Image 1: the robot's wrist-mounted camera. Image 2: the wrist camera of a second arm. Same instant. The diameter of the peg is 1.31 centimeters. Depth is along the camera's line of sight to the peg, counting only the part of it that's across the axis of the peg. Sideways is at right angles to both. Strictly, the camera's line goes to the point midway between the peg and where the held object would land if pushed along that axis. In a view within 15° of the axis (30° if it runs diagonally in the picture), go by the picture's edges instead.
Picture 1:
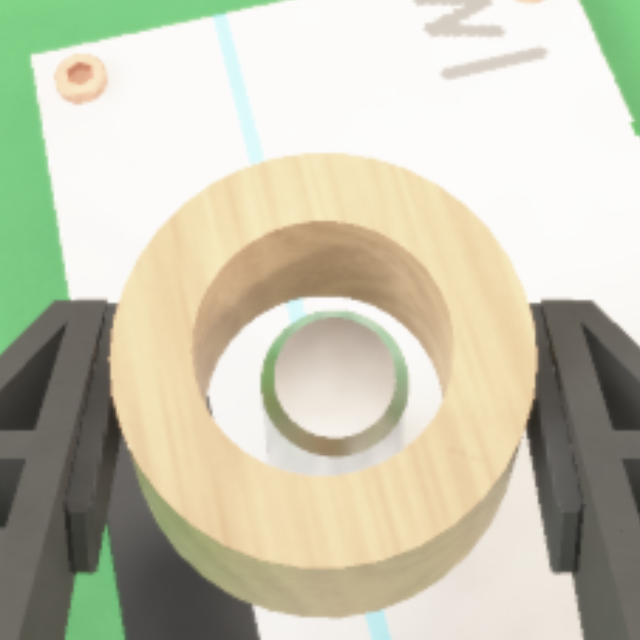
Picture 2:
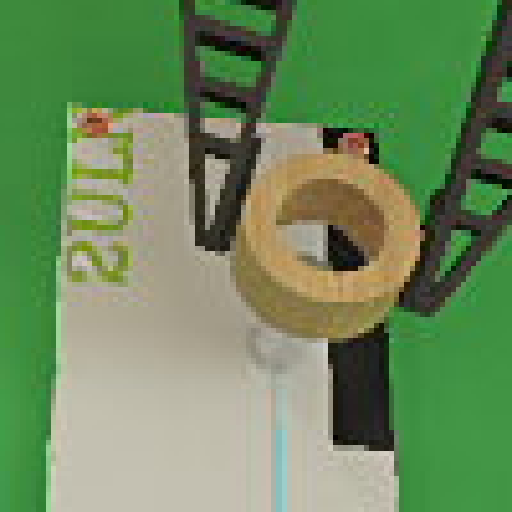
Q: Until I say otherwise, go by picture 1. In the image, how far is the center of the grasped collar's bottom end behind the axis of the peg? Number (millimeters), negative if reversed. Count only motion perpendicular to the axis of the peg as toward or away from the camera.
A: -3.0
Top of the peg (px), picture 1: [334, 375]
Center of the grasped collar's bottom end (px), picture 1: [324, 409]
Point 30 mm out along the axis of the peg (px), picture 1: [336, 221]
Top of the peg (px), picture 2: [305, 278]
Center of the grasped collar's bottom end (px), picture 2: [314, 266]
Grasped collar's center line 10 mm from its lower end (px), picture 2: [326, 239]
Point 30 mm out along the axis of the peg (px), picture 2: [342, 192]
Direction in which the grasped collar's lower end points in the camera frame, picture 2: [-0.04, 0.49, 0.87]
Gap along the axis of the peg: 0.3 mm
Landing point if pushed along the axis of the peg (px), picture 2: [313, 267]
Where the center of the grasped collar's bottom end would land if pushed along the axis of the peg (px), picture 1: [324, 410]
